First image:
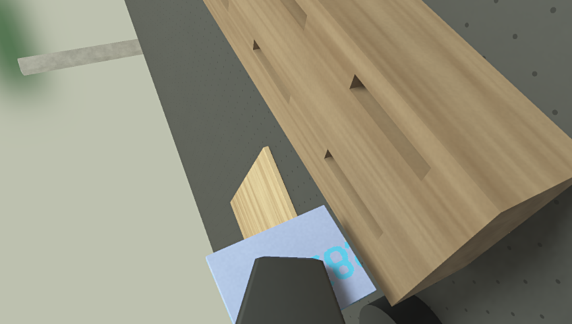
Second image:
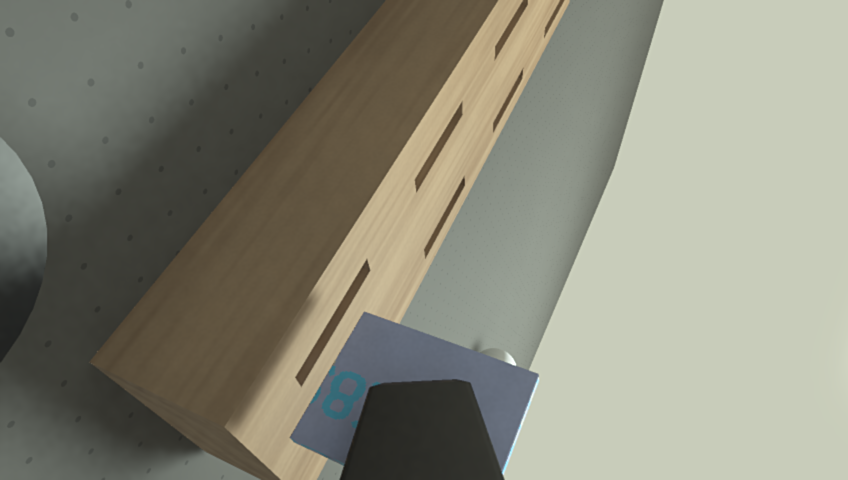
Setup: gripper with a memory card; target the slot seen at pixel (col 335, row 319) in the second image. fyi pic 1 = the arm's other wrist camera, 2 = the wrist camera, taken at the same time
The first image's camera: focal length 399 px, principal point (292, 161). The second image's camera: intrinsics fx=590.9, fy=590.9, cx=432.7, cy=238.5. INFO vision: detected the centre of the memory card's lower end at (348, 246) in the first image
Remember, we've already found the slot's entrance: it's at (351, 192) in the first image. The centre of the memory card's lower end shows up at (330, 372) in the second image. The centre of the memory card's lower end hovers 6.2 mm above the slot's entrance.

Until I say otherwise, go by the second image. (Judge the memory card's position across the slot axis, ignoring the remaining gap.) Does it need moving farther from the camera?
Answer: Yes.
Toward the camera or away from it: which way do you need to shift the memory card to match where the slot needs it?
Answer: Away
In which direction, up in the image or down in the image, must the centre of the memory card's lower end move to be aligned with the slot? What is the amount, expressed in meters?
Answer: Up, 0.0087 m
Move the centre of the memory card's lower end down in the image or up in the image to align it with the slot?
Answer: Up
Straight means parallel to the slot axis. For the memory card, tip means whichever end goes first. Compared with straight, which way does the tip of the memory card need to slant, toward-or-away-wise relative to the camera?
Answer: Toward the camera
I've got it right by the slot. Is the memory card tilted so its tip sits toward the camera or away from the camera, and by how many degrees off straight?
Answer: Tip away from the camera, 4°
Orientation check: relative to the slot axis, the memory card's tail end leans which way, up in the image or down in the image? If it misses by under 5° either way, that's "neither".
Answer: neither
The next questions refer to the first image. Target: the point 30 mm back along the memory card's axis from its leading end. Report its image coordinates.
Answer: (234, 301)
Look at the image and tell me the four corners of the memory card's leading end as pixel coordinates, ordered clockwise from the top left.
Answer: (324, 204), (377, 289), (374, 292), (323, 208)
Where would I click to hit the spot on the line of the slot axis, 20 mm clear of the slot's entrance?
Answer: (281, 219)
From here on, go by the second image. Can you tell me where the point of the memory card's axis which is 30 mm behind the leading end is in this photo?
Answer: (499, 442)
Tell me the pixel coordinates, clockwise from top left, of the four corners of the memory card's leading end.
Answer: (363, 310), (366, 317), (292, 442), (288, 437)
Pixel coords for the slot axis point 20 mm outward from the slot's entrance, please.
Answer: (434, 358)
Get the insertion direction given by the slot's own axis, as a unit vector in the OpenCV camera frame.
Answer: [-0.91, -0.30, 0.29]
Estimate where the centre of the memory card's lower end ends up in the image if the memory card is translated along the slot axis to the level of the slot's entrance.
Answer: (298, 359)
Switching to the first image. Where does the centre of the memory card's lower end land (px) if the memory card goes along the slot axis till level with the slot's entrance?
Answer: (368, 237)
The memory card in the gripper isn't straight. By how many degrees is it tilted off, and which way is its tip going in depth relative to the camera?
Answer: 4°, tip toward the camera
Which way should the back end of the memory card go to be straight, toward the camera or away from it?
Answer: Toward the camera, by 4°.
